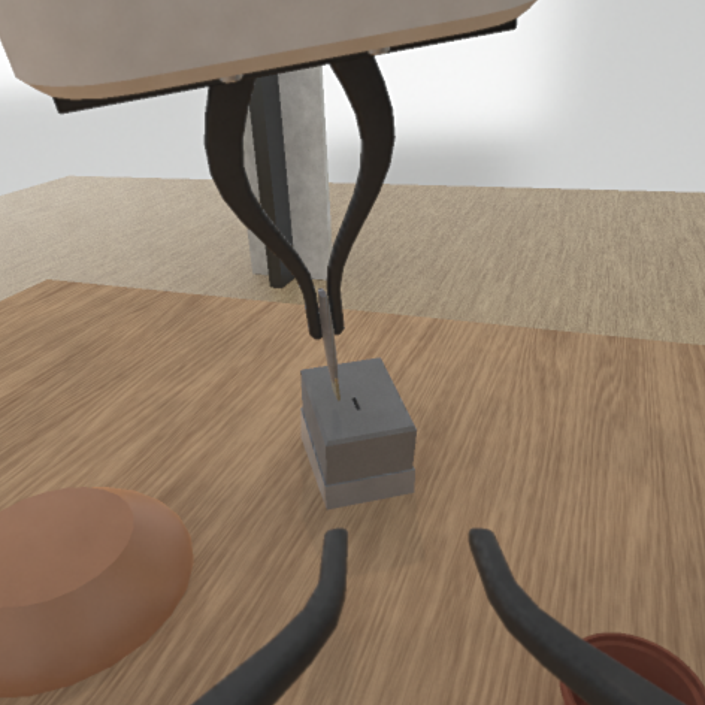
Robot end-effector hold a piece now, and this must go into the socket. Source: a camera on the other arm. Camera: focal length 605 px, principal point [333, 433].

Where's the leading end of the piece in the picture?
[336, 395]
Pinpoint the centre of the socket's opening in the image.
[356, 403]
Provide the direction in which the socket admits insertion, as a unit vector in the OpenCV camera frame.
[0.01, 0.72, 0.69]
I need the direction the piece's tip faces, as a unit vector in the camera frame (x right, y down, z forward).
[0.11, 0.71, 0.70]
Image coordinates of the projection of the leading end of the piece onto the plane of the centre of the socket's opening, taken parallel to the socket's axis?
[336, 403]
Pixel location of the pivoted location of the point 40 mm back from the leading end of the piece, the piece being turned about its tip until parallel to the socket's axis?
[336, 304]
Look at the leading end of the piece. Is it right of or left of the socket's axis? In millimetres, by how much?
Left, 7.5 mm
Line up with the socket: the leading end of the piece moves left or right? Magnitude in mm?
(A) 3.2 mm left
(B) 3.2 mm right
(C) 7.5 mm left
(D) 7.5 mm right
D
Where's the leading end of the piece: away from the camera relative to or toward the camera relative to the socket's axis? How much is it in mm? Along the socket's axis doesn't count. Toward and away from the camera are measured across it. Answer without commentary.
Toward, 0.2 mm
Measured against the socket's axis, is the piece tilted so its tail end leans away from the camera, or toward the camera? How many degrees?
Toward, 1°
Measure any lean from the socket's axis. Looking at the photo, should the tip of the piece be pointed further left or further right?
It should be pointed further left.
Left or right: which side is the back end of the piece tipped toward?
Left
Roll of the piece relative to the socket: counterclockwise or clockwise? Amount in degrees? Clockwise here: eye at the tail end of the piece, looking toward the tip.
Hard to tell from this view: somewhere between 2° clockwise and 26° counterclockwise. A closer look or another angle would help.
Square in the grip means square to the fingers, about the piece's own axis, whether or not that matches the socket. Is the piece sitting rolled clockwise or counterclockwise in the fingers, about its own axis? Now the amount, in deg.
Can't tell exactly from this view: probably between 22° clockwise and 7° counterclockwise. I'd look again from closer, or from another side.
